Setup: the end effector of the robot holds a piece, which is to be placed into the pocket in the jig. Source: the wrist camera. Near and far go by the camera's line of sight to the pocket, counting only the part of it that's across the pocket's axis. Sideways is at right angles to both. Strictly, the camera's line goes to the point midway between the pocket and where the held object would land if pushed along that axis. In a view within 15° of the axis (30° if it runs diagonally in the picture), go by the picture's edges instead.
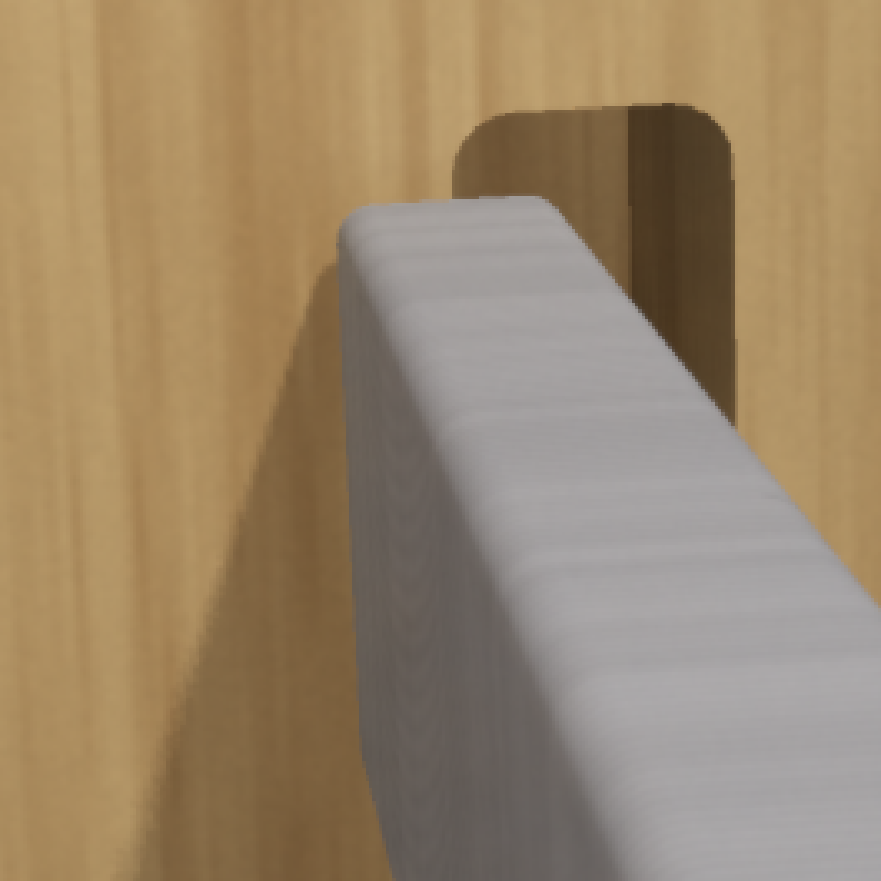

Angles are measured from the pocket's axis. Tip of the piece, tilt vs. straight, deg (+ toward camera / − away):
-7.6°

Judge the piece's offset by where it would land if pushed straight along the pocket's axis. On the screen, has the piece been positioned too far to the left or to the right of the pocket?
It has been positioned too far to the left.

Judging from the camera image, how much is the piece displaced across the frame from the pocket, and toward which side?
8 mm toward the left

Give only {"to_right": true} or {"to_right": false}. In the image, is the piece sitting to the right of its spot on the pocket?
{"to_right": false}
